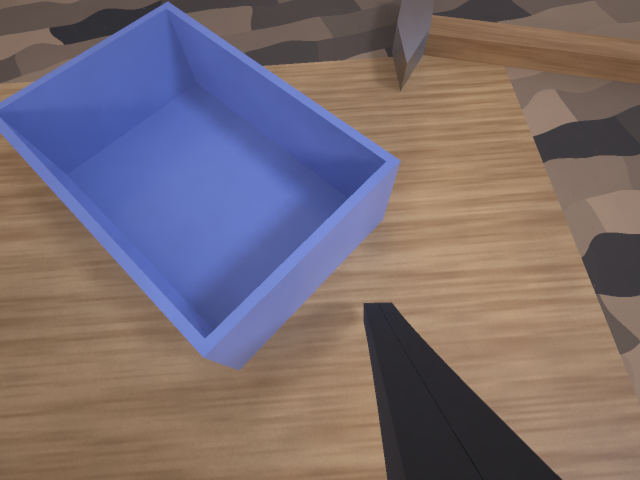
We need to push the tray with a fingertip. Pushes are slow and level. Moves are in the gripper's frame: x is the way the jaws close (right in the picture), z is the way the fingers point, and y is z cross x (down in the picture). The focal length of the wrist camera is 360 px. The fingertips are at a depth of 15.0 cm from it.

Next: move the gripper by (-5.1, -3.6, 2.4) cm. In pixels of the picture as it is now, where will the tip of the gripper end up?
(258, 223)

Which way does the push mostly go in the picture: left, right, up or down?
left

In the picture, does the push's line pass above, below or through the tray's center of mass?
Through it

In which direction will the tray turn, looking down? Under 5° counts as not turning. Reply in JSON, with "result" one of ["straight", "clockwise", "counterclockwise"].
{"result": "straight"}
